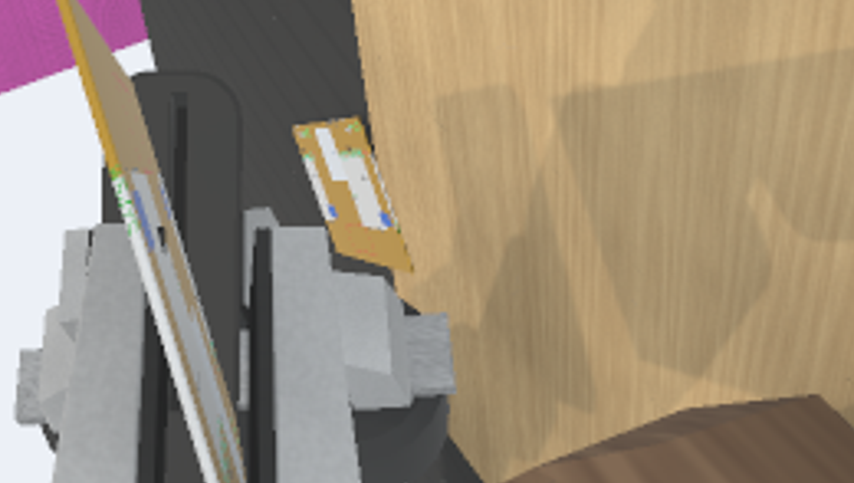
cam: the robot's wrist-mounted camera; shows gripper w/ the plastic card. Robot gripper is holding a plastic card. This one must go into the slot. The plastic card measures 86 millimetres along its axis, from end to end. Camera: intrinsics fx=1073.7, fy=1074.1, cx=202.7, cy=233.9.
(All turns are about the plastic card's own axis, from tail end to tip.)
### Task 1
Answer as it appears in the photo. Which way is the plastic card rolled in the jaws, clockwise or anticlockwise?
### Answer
Anticlockwise
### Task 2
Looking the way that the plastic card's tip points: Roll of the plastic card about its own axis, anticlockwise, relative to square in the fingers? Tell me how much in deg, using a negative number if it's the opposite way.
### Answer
+18
